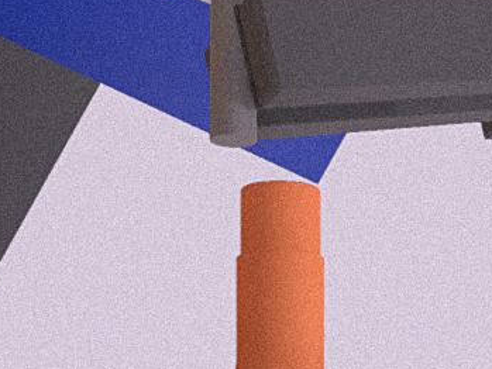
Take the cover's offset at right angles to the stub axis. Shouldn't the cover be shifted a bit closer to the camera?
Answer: No

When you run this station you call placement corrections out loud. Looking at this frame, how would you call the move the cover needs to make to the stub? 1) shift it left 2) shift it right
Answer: 1
